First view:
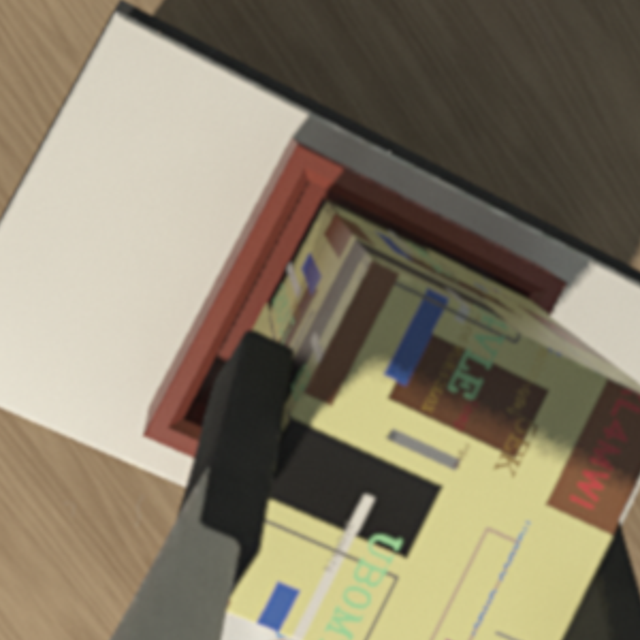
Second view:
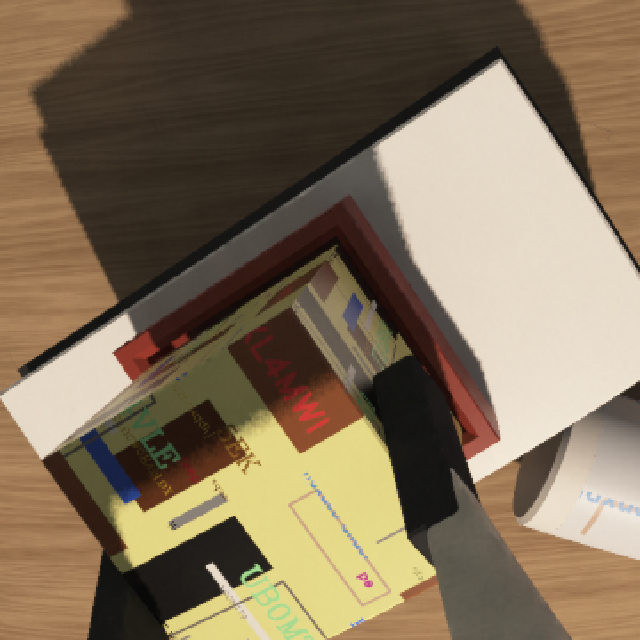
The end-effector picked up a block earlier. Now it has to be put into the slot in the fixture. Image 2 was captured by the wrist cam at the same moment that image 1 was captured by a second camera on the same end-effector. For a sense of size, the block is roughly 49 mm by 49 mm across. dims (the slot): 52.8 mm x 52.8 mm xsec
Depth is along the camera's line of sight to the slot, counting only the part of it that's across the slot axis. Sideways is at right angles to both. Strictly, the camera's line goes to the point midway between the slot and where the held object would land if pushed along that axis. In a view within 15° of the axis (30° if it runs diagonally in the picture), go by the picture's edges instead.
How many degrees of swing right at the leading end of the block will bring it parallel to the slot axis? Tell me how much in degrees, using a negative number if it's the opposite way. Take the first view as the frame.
0.1
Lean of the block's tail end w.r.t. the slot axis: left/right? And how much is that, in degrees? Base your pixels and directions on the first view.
Right, 0.1°
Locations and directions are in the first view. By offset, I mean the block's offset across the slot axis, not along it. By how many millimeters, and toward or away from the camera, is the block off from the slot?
1.3 mm away from the camera.
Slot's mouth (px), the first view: [363, 356]
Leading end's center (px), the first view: [372, 359]
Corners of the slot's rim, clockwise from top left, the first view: [308, 180], [534, 295], [417, 527], [181, 422]
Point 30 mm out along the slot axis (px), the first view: [388, 407]
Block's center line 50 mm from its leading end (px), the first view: [422, 454]
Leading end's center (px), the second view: [308, 394]
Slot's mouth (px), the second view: [302, 399]
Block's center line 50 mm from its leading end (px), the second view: [267, 479]
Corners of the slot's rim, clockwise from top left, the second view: [143, 361], [335, 237], [466, 434], [271, 543]
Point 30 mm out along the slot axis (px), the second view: [279, 446]
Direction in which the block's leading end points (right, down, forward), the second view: [0.18, -0.05, 0.98]
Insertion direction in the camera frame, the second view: [0.18, -0.05, 0.98]
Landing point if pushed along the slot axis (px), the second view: [308, 394]
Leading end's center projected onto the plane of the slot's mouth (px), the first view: [372, 358]
